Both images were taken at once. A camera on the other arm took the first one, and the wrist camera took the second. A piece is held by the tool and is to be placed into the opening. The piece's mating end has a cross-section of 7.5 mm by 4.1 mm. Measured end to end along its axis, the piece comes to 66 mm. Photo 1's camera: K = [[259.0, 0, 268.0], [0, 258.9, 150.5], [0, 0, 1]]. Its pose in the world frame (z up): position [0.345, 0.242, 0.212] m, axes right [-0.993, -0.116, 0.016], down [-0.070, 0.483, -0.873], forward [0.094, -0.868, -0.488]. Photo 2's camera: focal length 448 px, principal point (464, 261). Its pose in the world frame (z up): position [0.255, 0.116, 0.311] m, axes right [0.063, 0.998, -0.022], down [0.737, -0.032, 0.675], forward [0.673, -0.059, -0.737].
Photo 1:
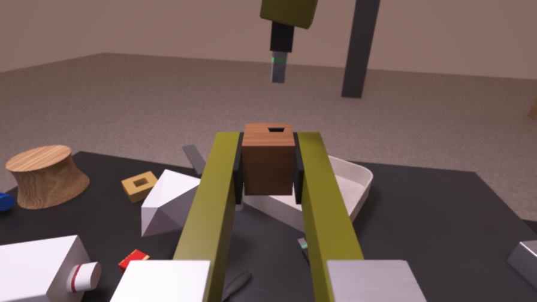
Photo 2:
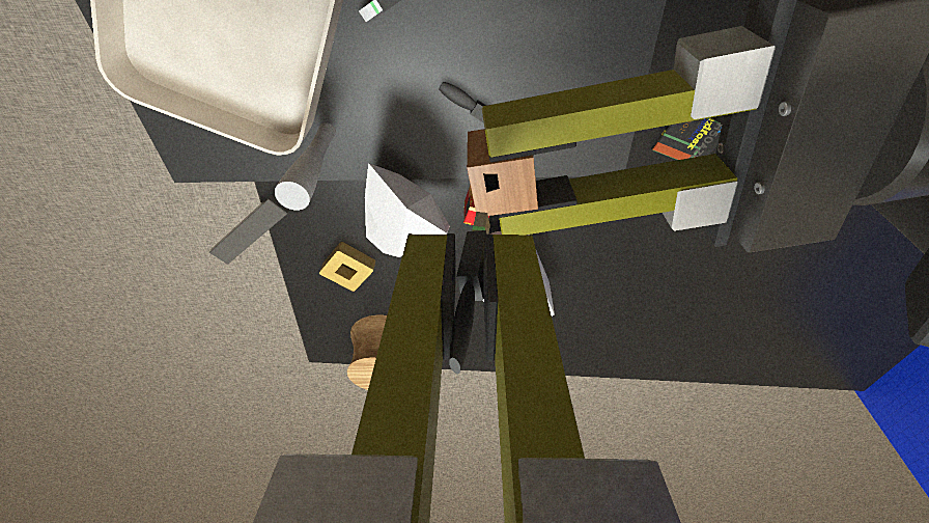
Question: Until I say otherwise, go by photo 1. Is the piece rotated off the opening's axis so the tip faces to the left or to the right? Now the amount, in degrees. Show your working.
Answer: Tip at (277, 82)
20 mm back along its center line: (281, 38)
If it were straight, that would be at (278, 38)
The difference has a component of 3.3 px to the right
At about 2.17 px/mm, that's 3.3 / 2.17 = 1.5 mm
Its rear end leans asin(1.5 / 20) = 4° that way, so its tip points to the left
Answer: left, 4 degrees

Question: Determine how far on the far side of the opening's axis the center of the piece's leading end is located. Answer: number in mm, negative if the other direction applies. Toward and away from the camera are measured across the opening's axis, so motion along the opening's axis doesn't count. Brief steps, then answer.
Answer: Photo 1: tip at (277, 82), opening at (276, 129)
Photo 2: tip at (483, 219), opening at (491, 182)
Let g be the gap along the axis, d the offset away from photo 1's camera, and s the offset to the right in photo 1
s ≈ 0.3 mm
In photo 1 it looks 23.4 mm out along the axis: 0.91 g + 0.42 d = 23.4
In photo 2 it looks -3.7 mm across the axis (right is positive): -1.0 d - 0.06 s = -3.7
Solving: g = 24.0 mm, d = 3.7 mm
Answer: 3.7

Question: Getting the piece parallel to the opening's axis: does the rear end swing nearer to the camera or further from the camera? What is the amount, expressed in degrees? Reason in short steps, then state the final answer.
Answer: If it were straight, the piece would be seen about 75° from end-on
It's seen about 82° from end-on
Its rear end leans 82 - 75 = 7° further from the camera, so its tip points nearer to the camera
Answer: nearer, 7 degrees
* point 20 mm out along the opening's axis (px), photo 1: (276, 92)
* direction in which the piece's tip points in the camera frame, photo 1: [-0.08, 0.92, 0.39]
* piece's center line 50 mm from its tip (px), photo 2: (464, 319)
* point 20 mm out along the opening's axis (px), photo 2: (493, 212)
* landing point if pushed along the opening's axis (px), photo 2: (482, 182)
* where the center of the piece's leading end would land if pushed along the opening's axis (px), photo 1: (276, 126)
